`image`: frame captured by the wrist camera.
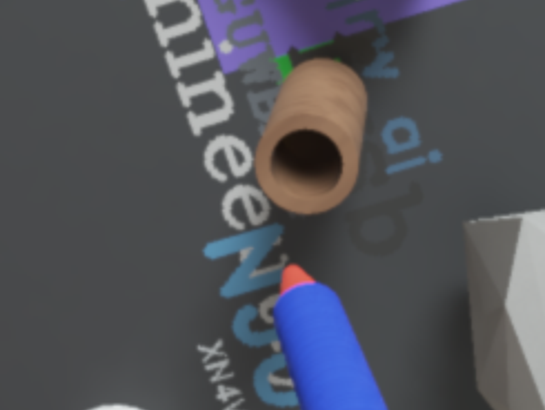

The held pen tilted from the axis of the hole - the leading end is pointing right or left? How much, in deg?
12 degrees left
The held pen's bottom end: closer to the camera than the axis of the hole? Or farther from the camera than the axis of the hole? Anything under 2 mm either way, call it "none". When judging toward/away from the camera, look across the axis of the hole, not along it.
Farther
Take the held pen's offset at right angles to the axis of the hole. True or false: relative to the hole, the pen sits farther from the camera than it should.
True
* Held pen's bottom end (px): (287, 263)
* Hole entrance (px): (306, 164)
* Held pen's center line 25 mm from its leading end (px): (308, 318)
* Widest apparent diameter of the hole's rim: 73 px
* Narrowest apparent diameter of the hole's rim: 70 px
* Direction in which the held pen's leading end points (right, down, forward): [-0.20, -0.34, 0.92]
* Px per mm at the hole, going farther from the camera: 5.1
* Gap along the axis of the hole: 27.6 mm
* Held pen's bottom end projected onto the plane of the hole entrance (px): (300, 214)
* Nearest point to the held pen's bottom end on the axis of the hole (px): (294, 208)
